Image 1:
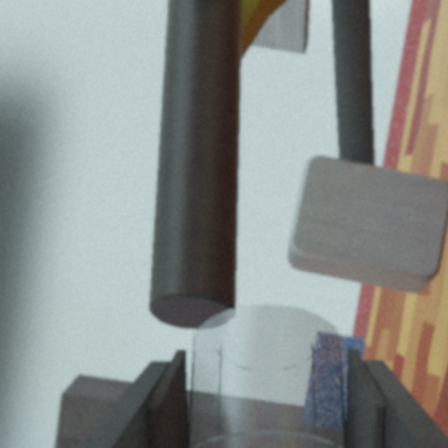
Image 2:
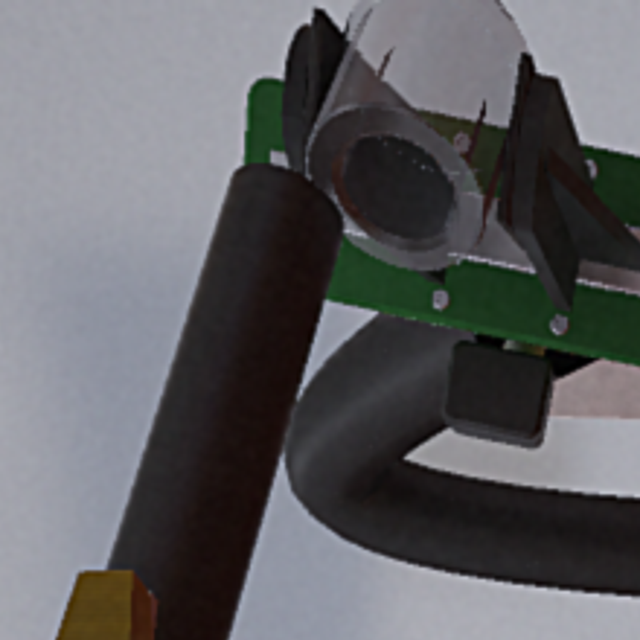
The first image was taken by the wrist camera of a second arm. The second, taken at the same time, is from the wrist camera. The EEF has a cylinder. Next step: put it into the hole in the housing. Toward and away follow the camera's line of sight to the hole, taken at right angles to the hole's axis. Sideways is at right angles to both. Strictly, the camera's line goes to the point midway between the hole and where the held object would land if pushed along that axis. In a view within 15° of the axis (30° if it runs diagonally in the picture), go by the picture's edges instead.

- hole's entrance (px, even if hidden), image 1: [266, 343]
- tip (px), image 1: [192, 314]
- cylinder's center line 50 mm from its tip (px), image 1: [201, 86]
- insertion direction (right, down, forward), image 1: [0.00, 0.88, -0.48]
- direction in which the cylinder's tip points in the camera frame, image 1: [-0.01, 0.94, -0.33]
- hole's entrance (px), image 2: [396, 195]
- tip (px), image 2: [289, 204]
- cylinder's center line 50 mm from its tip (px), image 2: [189, 535]
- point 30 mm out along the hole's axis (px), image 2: [338, 357]
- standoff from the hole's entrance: 7 mm
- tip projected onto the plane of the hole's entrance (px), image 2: [303, 172]
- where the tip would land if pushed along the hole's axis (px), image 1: [190, 346]
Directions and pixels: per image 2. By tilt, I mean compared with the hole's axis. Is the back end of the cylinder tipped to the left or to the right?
right
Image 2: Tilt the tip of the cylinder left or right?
Right
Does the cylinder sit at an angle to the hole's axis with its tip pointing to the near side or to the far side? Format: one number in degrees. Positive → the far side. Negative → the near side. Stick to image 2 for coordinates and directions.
-8
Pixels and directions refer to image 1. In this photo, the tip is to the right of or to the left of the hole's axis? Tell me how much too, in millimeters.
left, 13 mm
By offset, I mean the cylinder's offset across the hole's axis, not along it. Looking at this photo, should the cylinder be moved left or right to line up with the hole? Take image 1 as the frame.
It should be moved right.
